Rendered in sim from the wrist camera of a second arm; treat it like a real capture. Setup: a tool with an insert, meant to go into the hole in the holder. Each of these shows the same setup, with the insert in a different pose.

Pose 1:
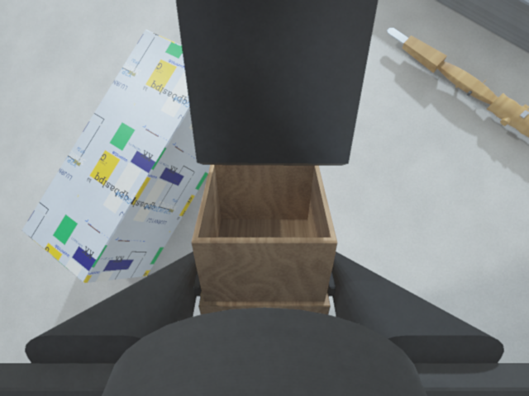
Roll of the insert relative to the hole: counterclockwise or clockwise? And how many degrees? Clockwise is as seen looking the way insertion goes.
0°
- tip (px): [271, 137]
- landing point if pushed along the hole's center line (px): [270, 190]

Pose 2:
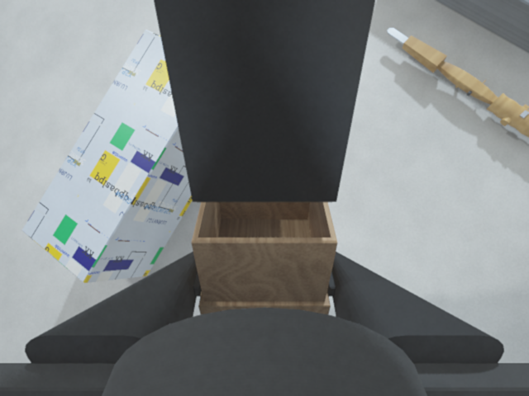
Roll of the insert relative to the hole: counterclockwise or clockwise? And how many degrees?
0°
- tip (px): [264, 166]
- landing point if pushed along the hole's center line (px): [264, 195]

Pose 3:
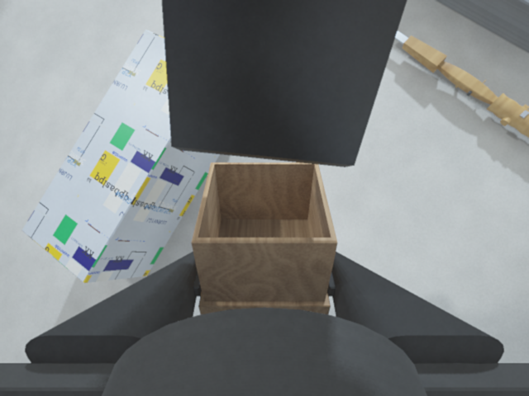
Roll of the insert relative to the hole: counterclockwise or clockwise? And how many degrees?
clockwise, 1°
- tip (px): [264, 126]
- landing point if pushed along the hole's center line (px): [264, 211]

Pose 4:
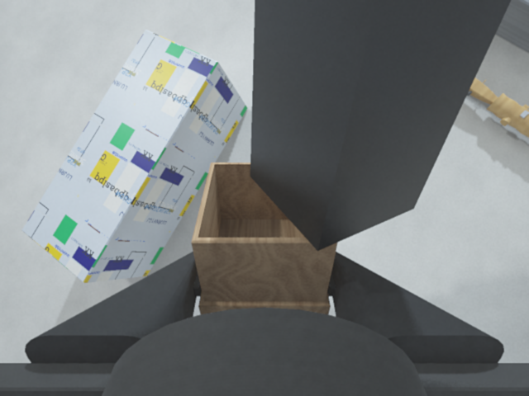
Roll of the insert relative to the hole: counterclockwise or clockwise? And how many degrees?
counterclockwise, 30°
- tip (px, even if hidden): [327, 195]
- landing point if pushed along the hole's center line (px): [327, 198]

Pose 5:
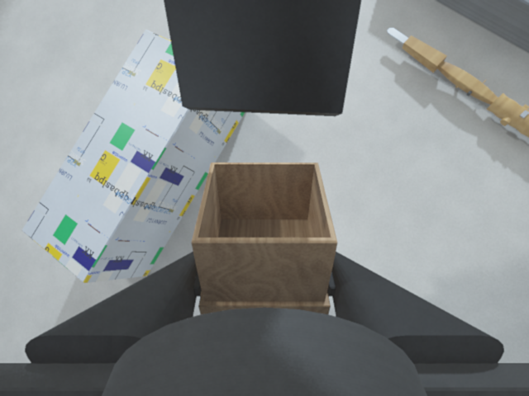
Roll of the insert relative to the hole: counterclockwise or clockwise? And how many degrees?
clockwise, 6°
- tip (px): [268, 87]
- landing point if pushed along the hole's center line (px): [267, 183]

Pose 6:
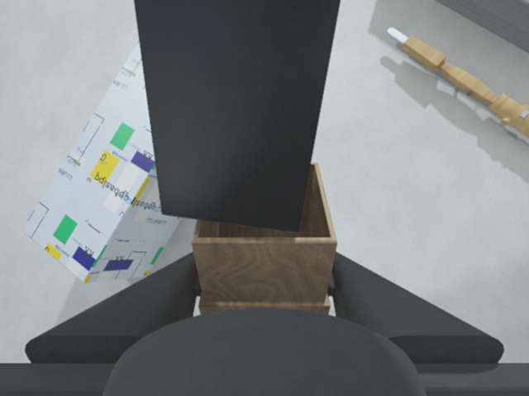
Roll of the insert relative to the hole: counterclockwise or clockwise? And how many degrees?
clockwise, 7°
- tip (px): [241, 191]
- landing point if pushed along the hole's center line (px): [241, 198]

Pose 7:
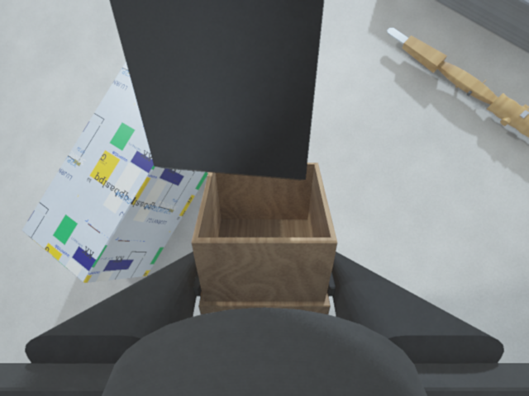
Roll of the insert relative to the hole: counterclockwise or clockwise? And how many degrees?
clockwise, 9°
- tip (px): [243, 140]
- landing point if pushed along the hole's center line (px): [246, 196]

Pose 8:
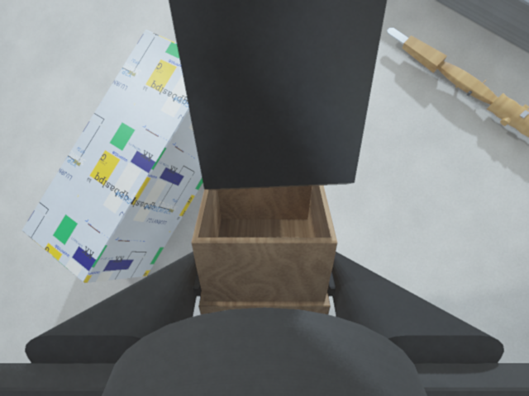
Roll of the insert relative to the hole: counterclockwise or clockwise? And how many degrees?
counterclockwise, 2°
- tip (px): [275, 153]
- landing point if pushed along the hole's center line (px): [274, 196]
